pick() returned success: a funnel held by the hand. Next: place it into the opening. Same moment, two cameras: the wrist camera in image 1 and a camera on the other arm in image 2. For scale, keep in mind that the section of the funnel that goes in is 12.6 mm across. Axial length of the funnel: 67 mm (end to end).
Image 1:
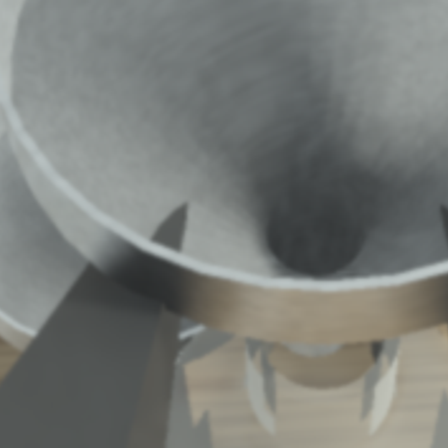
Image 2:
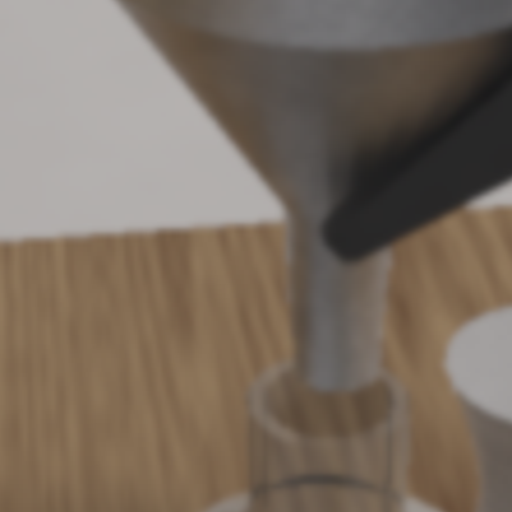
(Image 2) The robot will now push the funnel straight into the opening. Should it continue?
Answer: Not yet. Shift the funnel 1 mm away from the camera. Then slide it straight in.
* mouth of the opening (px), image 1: x=322, y=330
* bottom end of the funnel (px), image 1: x=313, y=317
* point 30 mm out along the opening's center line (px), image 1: x=326, y=216
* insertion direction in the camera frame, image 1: [0.01, 0.52, 0.85]
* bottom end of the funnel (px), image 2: x=335, y=367
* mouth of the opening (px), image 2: x=328, y=399
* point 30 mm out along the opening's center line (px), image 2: x=331, y=184
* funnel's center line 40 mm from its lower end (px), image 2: x=341, y=68
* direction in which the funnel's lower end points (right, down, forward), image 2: [0.05, 0.85, 0.52]
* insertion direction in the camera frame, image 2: [0.06, 0.85, 0.52]
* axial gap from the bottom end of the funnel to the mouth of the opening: 5 mm
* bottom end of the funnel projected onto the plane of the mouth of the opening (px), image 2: x=335, y=404
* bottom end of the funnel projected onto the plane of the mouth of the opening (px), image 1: x=313, y=336

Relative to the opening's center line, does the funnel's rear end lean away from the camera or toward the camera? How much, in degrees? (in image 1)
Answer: 0°
